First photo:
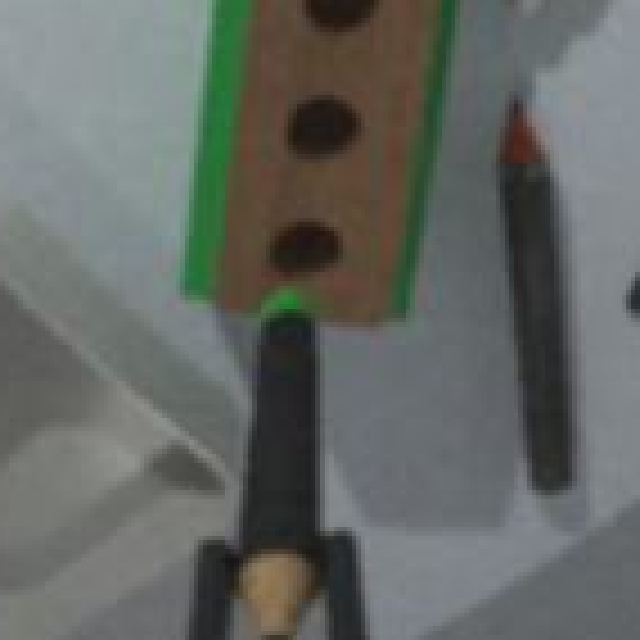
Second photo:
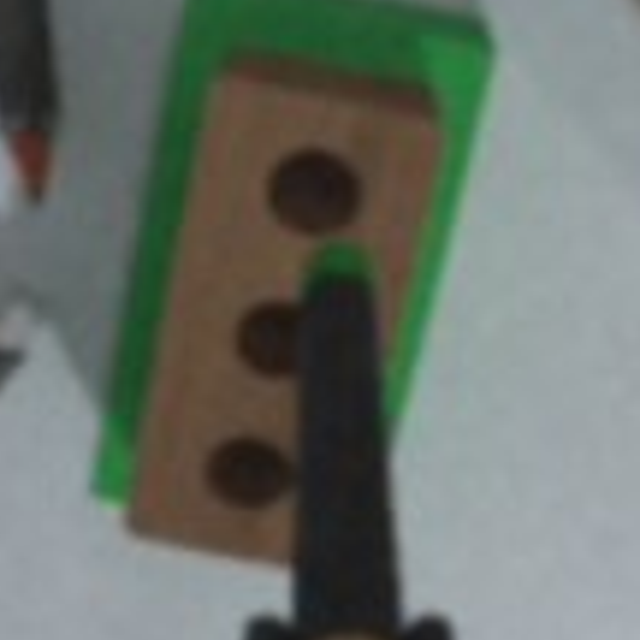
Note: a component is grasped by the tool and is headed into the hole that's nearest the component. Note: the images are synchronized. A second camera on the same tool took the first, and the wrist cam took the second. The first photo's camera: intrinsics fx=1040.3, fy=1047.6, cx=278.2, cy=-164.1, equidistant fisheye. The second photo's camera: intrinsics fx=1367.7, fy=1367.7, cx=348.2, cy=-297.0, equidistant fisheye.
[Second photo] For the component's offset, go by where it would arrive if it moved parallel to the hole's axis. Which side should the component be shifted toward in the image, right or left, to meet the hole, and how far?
Left, 4.9 mm

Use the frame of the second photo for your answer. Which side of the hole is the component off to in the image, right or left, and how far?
Right, 4.9 mm

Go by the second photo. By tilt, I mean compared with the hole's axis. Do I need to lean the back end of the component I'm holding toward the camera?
Yes.

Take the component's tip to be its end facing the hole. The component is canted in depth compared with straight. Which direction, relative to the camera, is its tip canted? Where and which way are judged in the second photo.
Toward the camera
